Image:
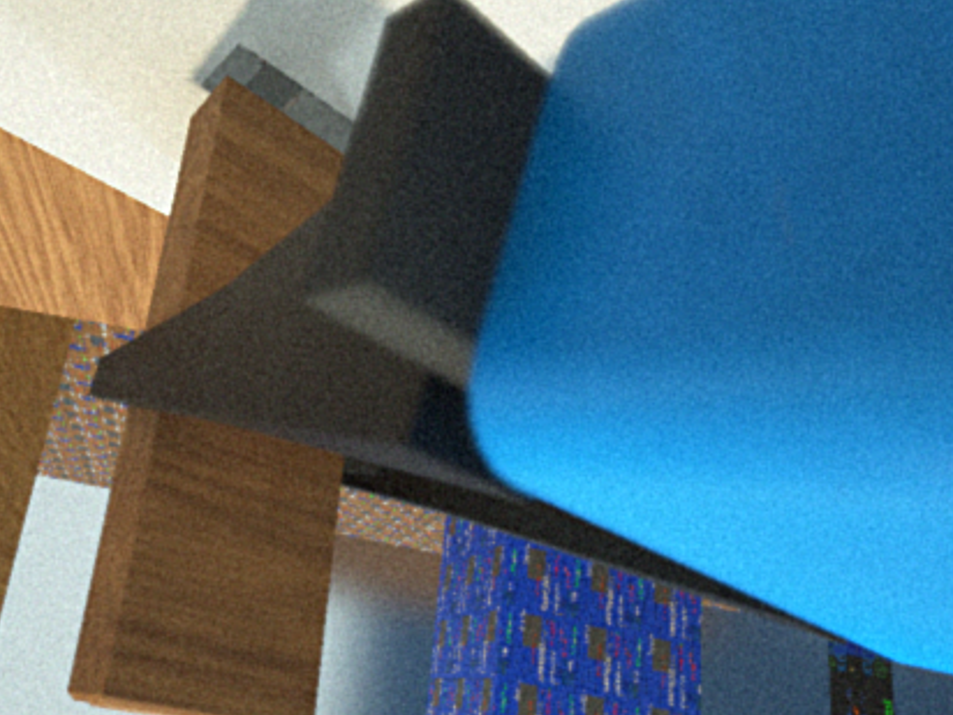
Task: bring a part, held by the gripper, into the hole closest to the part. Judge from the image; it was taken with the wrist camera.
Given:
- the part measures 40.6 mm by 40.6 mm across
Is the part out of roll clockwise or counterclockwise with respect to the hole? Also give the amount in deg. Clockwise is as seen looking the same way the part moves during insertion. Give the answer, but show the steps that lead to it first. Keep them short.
Across its tip, its midline runs from (182, 130) to (314, 210)
Matched to the hole, that would run from (182, 130) to (314, 210)
So it's rolled about 0°
So: 0°

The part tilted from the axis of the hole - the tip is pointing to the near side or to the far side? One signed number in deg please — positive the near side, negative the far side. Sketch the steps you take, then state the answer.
If it were straight, the part would be seen about 53° from end-on
It's seen about 49° from end-on
Its tail end leans 53 - 49 = 4° to the near side, so its tip points to the far side
So: -4

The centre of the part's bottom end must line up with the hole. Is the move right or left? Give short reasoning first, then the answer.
Tip at (252, 172), hole at (263, 146)
Gap along the axis ≈ 6.6 mm
Pushed straight in, it lands at (256, 149)
Its miss has a component of 5.8 px left
Scale that way ≈ 4.23 px/mm
Offset = 5.8 / 4.23 = 1.4 mm
So: right

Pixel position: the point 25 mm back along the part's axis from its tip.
(236, 262)

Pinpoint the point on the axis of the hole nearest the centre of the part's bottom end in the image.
(258, 169)

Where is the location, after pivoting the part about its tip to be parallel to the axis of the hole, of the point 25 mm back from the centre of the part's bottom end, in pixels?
(233, 265)
